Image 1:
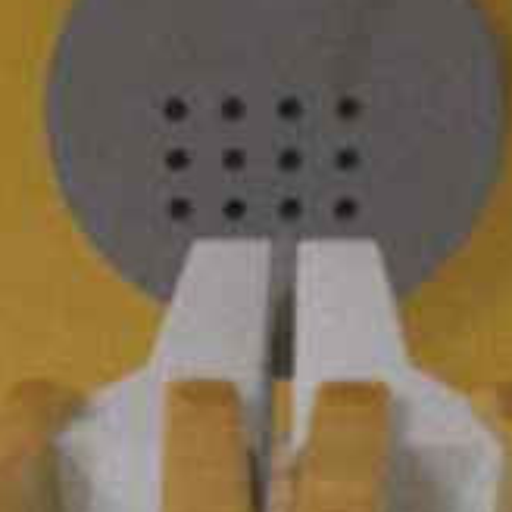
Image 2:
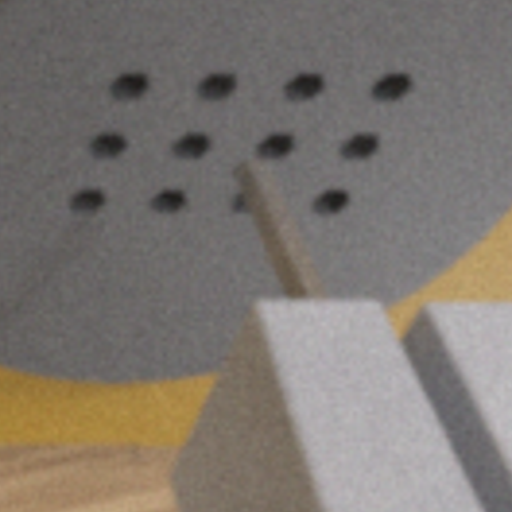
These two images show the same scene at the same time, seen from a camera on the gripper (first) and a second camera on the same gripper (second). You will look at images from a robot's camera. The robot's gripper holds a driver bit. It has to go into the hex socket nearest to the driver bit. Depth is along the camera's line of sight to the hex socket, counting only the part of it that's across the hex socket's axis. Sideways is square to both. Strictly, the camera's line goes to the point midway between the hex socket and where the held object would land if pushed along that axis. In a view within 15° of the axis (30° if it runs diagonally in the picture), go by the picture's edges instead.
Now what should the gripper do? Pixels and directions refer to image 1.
It's lined up and straight, so guide it straight in.
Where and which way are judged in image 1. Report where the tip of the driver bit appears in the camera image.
(290, 238)
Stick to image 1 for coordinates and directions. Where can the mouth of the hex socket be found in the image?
(290, 209)
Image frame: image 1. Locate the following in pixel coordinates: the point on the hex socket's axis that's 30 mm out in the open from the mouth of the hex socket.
(286, 295)
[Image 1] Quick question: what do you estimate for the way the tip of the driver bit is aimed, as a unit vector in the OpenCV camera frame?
[0.03, -0.47, 0.88]
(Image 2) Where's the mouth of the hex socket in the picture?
(216, 87)
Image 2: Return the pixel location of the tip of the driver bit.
(249, 168)
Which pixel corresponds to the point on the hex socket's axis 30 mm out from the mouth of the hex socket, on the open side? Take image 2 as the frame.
(317, 327)
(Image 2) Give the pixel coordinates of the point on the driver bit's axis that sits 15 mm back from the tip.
(303, 290)
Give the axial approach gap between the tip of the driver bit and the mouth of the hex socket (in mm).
11.2 mm
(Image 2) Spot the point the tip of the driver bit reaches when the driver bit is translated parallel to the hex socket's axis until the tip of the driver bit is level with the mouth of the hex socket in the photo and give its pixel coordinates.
(215, 87)
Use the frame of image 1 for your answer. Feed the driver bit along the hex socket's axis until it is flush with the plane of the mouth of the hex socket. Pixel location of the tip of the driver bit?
(291, 209)
